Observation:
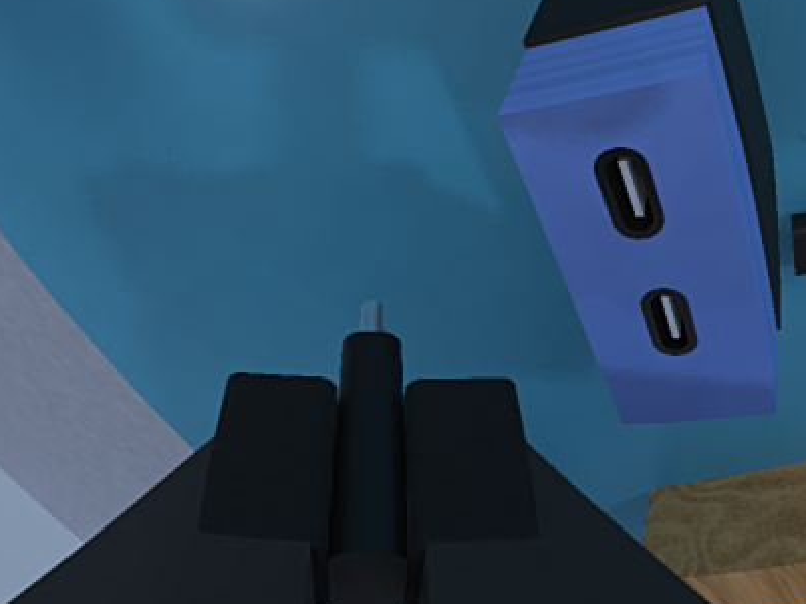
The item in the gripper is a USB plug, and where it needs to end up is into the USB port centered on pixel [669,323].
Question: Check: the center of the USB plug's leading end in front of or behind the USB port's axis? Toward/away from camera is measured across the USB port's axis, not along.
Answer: behind
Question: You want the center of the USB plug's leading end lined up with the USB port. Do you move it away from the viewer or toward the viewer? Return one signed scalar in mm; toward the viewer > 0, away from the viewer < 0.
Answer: +7.4
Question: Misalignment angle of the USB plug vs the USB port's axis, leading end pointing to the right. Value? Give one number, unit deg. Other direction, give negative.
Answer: -21
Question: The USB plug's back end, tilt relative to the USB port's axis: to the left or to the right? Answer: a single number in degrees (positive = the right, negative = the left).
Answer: +21
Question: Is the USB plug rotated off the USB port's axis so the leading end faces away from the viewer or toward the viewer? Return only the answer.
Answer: away
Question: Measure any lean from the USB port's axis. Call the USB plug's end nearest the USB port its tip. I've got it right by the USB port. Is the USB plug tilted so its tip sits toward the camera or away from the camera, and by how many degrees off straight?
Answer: Tip away from the camera, 12°
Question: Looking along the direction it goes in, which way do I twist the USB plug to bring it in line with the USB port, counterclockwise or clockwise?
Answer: Twist it 25° counterclockwise.
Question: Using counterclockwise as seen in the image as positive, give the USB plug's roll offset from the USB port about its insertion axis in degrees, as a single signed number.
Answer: -25
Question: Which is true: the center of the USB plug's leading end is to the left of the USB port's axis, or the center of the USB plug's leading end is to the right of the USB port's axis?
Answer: left
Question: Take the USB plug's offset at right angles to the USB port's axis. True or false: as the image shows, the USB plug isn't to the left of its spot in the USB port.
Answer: False
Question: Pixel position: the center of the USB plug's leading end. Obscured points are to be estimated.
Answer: (372, 327)
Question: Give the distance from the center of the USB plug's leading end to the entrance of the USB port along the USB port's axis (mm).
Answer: 6.5 mm
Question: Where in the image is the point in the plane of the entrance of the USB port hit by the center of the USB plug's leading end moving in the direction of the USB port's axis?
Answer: (393, 286)
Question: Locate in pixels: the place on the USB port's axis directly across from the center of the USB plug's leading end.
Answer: (662, 371)
